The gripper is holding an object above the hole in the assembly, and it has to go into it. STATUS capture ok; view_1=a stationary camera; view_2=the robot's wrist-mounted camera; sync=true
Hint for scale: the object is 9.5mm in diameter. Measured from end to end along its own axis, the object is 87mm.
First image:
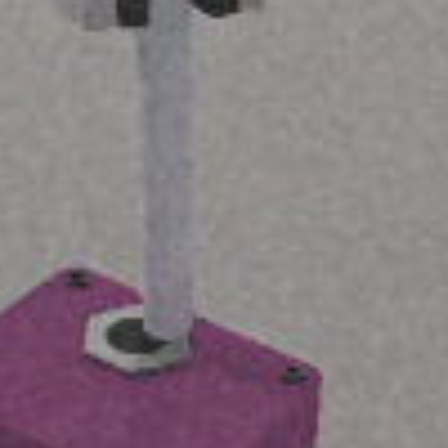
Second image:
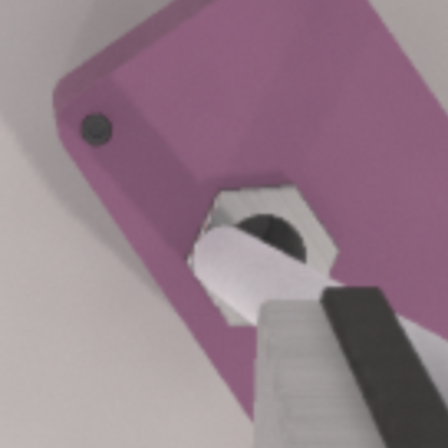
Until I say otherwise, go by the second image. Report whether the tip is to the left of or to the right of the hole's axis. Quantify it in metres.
left, 0.0060 m
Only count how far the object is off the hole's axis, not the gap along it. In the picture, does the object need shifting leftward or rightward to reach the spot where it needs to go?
It needs shifting rightward.
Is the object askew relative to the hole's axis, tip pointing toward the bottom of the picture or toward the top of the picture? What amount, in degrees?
down, 6°
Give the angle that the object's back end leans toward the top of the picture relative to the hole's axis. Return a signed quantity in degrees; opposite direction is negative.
6
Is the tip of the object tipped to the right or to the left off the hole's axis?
left
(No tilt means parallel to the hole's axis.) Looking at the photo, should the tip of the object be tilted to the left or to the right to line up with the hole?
To the right.
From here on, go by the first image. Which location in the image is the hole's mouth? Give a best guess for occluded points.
[137, 335]
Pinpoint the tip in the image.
[167, 322]
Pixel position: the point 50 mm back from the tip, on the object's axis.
[164, 108]
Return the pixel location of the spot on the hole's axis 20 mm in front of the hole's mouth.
[139, 247]
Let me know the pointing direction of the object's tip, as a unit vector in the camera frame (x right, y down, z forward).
[-0.01, 0.68, 0.73]
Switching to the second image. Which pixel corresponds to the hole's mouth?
[264, 256]
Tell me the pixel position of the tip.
[225, 259]
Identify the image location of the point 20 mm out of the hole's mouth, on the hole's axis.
[295, 298]
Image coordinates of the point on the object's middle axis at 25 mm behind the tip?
[275, 292]
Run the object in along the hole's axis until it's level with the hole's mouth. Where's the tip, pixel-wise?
[223, 256]
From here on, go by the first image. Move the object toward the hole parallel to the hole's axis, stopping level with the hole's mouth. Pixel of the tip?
[167, 330]
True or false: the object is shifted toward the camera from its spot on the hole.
False
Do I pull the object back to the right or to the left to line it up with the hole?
left
